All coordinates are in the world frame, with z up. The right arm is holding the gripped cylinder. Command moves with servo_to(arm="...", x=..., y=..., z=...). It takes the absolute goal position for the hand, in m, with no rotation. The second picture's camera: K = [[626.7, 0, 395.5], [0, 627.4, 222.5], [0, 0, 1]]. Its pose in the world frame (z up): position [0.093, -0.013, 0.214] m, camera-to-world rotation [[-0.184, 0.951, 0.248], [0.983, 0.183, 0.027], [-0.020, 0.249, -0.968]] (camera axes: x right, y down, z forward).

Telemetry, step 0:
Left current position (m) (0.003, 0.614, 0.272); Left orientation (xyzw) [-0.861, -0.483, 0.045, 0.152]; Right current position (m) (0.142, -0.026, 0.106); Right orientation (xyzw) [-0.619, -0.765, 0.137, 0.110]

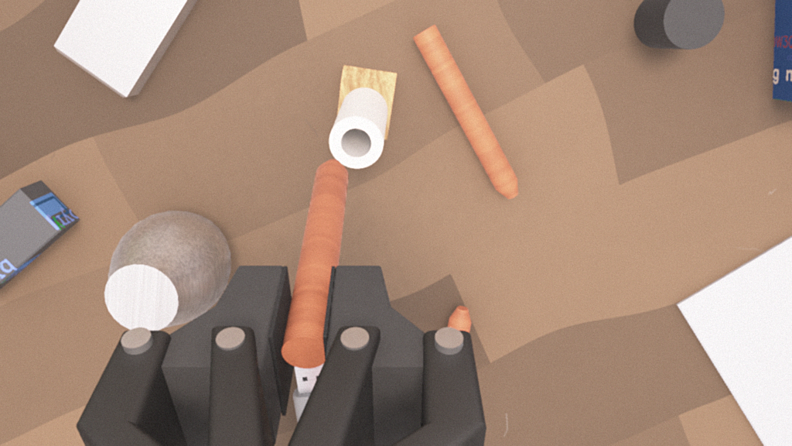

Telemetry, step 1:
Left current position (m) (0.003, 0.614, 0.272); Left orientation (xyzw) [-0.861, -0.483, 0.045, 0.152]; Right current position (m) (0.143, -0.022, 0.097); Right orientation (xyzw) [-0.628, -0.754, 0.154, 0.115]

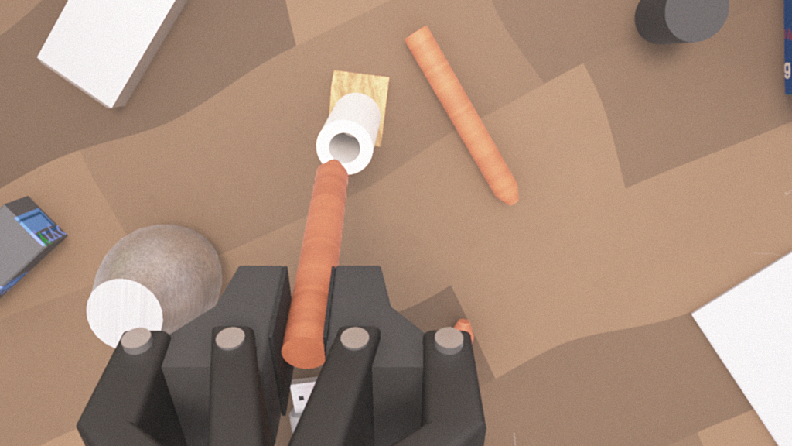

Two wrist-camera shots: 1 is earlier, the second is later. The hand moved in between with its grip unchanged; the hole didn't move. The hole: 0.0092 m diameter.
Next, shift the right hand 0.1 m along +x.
servo_to(arm="right", x=0.243, y=-0.022, z=0.097)

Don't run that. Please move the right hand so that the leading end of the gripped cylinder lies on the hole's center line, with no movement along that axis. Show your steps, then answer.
Now at (0.143, -0.022, 0.097)
Move by (-0.001, 0.001, 0.000)
x: 0.143 - 0.001 = 0.142
y: -0.022 + 0.001 = -0.021
z: 0.097 + 0.000 = 0.097
Final answer: servo_to(arm="right", x=0.142, y=-0.021, z=0.097)
